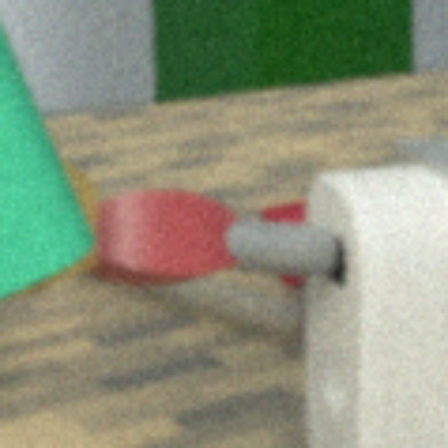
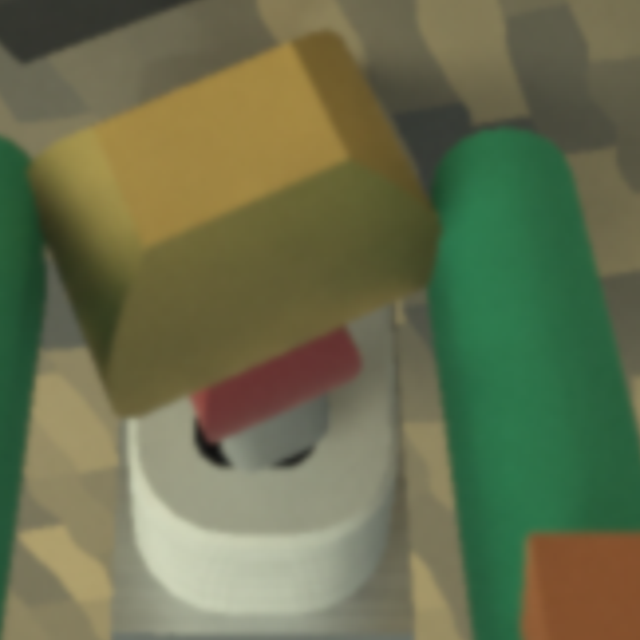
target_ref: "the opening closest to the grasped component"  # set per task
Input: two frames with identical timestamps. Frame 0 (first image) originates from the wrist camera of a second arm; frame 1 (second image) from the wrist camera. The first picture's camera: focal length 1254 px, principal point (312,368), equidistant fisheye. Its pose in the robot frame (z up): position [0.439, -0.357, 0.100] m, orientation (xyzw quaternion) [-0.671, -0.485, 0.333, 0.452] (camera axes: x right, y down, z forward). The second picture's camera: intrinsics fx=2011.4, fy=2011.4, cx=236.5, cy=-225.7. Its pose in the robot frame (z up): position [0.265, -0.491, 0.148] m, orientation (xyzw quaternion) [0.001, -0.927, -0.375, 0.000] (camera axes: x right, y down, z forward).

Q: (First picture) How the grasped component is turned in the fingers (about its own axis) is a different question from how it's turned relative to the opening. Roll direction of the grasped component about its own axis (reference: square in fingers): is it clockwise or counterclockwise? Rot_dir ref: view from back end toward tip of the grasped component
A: counterclockwise
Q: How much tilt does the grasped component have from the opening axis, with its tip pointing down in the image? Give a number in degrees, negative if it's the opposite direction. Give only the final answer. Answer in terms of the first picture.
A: 9.2
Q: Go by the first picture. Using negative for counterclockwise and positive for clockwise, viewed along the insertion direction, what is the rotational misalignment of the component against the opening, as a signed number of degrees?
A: -23.1°
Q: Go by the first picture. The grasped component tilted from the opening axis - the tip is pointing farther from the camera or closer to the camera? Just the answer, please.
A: farther
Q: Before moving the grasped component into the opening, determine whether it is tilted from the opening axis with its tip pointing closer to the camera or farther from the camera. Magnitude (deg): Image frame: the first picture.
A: 7.6° farther
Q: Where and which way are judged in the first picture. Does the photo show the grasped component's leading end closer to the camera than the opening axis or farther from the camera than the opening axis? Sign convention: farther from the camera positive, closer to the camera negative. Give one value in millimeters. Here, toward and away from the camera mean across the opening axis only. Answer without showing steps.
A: 1.8
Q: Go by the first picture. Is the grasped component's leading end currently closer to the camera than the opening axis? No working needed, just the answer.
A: no
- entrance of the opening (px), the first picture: (333,256)
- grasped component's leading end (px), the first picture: (322,252)
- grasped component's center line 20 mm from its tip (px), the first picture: (200,243)
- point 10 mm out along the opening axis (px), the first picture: (271,263)
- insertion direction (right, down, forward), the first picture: [0.95, -0.12, 0.28]
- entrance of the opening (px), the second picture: (255,430)
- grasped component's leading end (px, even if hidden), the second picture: (274,427)
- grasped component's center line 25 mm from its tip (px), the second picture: (259,345)
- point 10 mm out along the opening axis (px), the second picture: (256,381)
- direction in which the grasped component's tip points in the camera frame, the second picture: [0.07, 0.57, 0.82]
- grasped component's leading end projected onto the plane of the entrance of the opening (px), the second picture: (274,432)
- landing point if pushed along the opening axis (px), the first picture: (329,251)
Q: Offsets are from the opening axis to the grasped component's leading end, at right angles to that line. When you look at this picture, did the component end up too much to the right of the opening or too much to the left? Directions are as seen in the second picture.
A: right
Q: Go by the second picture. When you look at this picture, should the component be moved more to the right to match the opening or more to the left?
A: left
